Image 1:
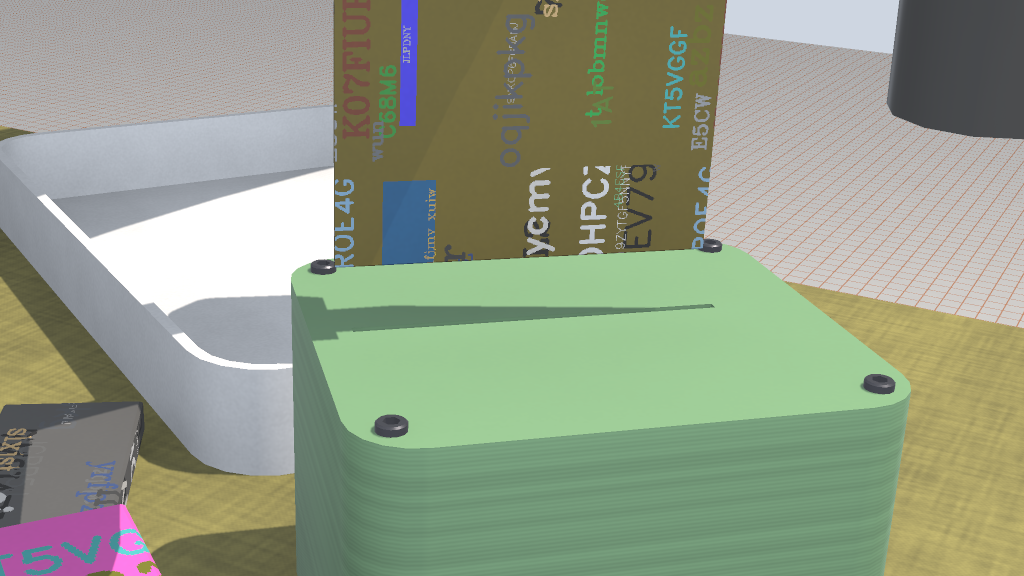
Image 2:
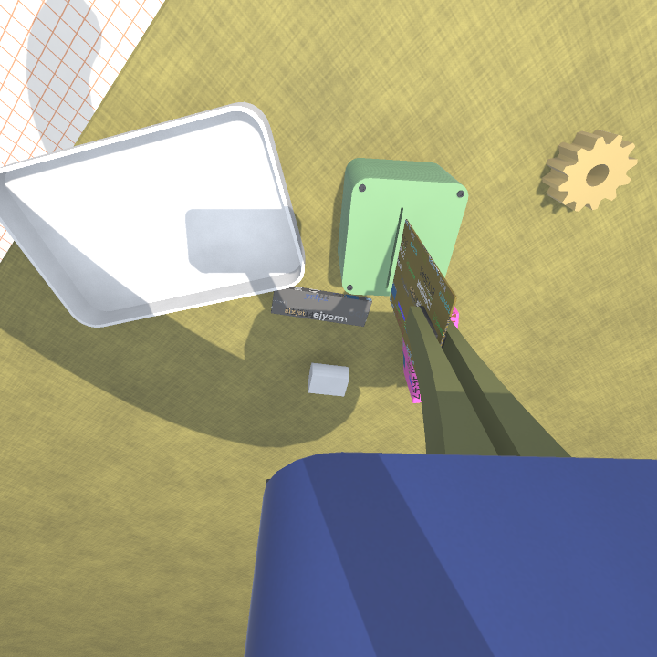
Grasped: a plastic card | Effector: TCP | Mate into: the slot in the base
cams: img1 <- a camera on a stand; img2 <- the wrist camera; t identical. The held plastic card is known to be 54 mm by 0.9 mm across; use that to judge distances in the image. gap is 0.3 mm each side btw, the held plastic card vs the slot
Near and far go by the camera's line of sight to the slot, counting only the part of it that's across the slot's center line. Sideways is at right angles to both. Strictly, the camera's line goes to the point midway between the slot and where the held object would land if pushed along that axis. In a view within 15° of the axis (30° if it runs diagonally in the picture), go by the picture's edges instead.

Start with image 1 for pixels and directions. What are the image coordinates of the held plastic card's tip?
[524, 257]
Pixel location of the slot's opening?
[539, 317]
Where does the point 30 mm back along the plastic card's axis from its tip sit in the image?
[535, 46]
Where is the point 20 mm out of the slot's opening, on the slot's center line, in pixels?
[545, 184]
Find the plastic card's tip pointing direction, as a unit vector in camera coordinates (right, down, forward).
[-0.04, 0.93, 0.36]
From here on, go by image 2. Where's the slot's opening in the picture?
[393, 250]
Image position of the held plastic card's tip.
[397, 261]
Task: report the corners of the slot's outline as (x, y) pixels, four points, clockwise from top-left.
[400, 208], [403, 209], [388, 287], [385, 287]
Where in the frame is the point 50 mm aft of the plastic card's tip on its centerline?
[417, 306]
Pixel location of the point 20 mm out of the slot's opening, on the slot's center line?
[400, 265]
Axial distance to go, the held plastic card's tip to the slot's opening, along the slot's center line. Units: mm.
9.7 mm
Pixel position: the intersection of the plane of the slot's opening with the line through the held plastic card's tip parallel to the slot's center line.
[394, 255]
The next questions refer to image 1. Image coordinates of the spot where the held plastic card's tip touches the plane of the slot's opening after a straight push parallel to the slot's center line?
[521, 321]
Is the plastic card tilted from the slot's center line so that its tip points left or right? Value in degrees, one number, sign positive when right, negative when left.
0
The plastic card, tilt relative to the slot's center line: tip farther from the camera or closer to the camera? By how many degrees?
Farther, 1 degree
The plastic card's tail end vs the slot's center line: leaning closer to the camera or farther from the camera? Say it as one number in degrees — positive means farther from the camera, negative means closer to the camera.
-1
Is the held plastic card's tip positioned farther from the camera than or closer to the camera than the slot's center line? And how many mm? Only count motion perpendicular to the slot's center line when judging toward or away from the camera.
Closer, 1.8 mm
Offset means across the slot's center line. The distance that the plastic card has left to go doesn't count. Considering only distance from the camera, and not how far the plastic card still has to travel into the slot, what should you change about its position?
Move it farther from the camera
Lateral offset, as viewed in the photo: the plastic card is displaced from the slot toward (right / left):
Left
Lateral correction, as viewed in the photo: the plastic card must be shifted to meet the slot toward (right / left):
Right
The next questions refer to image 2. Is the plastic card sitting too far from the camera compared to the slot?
Yes
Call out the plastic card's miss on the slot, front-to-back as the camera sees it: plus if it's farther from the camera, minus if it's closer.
+3.0 mm
